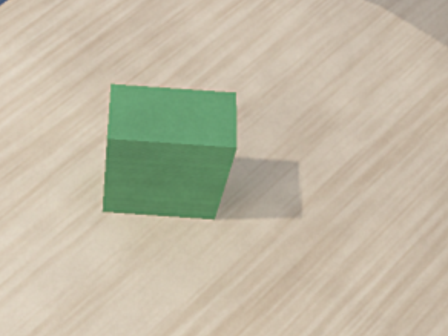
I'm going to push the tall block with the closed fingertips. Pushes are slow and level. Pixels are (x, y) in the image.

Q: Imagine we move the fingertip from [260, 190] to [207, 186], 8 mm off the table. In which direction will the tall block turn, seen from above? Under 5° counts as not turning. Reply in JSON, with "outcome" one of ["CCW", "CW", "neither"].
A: {"outcome": "neither"}
